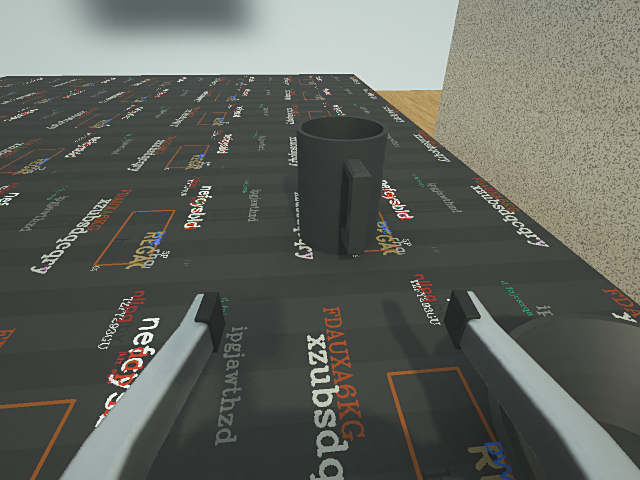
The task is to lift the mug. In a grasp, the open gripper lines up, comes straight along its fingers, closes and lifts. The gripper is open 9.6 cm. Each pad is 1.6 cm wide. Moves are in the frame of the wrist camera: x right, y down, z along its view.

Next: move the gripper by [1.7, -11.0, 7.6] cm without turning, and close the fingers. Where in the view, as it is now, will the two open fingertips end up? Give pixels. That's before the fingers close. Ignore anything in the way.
[281, 113] and [429, 114]

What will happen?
The fingers miss it, and close on air.
